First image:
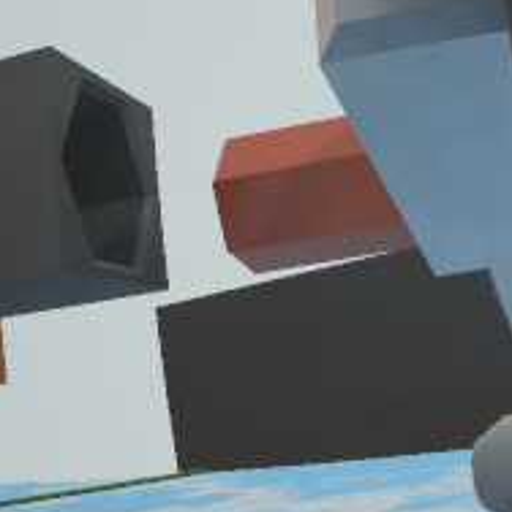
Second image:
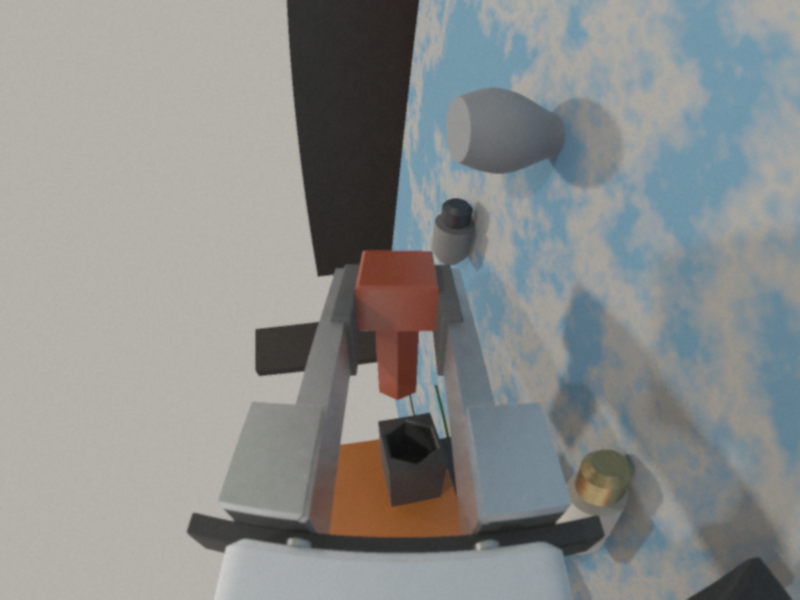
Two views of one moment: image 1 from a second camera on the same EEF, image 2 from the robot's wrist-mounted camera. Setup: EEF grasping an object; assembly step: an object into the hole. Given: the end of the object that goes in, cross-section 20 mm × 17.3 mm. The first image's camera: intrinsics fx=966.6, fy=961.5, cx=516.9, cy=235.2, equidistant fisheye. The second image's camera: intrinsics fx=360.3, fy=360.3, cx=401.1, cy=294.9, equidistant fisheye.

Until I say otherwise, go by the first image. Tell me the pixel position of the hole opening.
(112, 178)
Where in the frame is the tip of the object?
(236, 208)
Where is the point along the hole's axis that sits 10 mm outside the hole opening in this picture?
(189, 162)
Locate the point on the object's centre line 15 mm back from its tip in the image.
(335, 189)
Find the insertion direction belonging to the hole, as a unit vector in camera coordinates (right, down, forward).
[-0.99, 0.16, 0.03]
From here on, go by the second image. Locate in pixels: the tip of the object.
(397, 385)
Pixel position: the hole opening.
(411, 441)
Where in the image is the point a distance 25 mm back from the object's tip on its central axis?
(397, 346)
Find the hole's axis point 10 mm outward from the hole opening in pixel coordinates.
(411, 427)
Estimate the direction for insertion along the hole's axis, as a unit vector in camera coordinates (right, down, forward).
[0.00, 0.84, 0.54]
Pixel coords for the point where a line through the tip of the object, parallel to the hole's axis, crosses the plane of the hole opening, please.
(397, 392)
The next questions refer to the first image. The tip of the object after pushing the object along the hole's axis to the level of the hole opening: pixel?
(201, 214)
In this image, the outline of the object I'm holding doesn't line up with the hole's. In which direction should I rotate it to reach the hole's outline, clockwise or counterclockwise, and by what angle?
Counterclockwise, 12°.
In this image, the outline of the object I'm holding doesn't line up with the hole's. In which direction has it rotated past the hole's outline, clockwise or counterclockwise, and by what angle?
Clockwise, 12°.
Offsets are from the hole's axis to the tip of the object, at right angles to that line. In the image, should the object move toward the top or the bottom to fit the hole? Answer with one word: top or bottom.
top
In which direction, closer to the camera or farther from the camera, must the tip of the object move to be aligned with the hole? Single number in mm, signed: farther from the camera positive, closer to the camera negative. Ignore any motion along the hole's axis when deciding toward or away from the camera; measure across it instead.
-28.1
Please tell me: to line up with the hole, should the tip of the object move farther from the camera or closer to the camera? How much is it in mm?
28.1 mm closer
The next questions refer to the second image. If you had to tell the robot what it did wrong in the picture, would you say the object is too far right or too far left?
I'd say it's too far left.
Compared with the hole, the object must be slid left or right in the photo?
Right
